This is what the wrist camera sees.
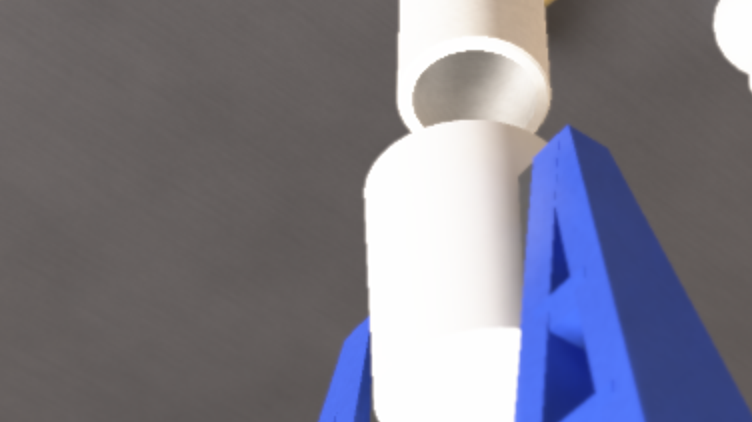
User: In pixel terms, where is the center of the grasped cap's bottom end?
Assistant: (466,189)
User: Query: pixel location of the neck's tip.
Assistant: (474,100)
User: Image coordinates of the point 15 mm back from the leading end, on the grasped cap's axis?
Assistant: (478,315)
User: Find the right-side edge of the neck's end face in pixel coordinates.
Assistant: (550,98)
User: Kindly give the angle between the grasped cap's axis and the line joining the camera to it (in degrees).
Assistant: 48
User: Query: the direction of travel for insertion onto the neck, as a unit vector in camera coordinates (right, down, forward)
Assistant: [-0.03, -0.71, 0.70]
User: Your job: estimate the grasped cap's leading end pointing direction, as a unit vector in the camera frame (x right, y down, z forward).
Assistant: [-0.09, -0.77, 0.63]
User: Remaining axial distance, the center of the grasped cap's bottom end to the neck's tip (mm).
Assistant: 12.1 mm
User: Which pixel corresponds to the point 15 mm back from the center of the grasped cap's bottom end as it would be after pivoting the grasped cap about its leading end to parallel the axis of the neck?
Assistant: (468,305)
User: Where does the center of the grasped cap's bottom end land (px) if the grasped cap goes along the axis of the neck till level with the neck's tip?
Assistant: (465,106)
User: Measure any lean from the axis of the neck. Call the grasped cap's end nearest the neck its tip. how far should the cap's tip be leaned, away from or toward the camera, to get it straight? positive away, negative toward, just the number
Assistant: +6°
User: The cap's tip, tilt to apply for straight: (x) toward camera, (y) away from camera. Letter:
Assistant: y
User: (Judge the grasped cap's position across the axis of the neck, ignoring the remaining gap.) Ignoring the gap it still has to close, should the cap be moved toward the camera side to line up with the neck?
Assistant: Yes
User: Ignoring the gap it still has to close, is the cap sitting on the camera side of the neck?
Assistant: No
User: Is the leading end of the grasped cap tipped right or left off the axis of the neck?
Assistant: left
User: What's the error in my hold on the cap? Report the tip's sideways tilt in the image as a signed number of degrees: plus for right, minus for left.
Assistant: -3°
